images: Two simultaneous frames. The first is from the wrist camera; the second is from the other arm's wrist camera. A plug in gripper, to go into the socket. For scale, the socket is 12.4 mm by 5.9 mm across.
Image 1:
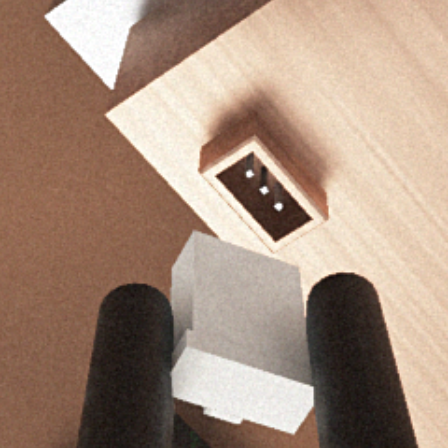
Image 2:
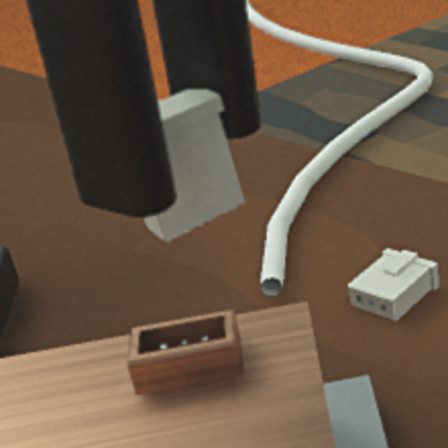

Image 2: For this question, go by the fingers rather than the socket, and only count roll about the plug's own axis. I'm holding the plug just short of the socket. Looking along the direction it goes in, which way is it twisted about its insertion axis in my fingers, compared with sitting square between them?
Clockwise

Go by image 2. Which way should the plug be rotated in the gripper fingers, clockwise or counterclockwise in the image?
Counterclockwise

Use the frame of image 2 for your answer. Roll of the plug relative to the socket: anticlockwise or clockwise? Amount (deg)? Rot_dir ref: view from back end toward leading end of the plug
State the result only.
anticlockwise, 27 degrees

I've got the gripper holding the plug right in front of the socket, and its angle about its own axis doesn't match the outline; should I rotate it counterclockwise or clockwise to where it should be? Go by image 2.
Rotate it 27° clockwise.

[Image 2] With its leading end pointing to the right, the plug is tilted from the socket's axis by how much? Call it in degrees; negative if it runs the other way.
5

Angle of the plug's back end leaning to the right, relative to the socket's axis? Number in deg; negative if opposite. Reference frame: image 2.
-5

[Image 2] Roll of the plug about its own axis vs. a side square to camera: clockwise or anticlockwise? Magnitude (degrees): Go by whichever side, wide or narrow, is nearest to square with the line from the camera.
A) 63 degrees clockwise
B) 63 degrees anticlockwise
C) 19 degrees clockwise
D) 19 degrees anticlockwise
D

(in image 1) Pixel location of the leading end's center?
(235, 265)

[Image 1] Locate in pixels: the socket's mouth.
(264, 197)

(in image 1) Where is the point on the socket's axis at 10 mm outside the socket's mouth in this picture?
(264, 251)

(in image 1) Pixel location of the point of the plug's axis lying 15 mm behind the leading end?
(241, 384)

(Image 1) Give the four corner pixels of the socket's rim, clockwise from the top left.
(214, 175), (252, 150), (313, 219), (275, 243)

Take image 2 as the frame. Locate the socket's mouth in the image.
(182, 334)

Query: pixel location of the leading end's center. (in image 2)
(197, 216)

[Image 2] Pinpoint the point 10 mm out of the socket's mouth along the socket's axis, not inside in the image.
(166, 276)

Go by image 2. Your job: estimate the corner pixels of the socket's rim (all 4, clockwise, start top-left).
(139, 330), (224, 314), (225, 338), (137, 355)

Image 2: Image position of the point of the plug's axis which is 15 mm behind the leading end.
(163, 115)

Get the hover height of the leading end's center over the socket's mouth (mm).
18.8 mm

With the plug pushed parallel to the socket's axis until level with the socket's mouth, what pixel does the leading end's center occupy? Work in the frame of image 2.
(223, 329)

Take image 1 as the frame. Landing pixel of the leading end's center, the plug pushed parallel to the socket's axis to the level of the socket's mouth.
(239, 161)

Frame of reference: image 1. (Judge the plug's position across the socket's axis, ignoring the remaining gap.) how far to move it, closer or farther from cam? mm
farther, 5.2 mm

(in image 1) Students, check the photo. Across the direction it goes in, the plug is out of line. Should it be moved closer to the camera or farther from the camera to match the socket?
Farther

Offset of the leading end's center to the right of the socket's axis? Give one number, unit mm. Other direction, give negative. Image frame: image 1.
-3.1

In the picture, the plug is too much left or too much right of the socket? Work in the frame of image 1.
Too much left
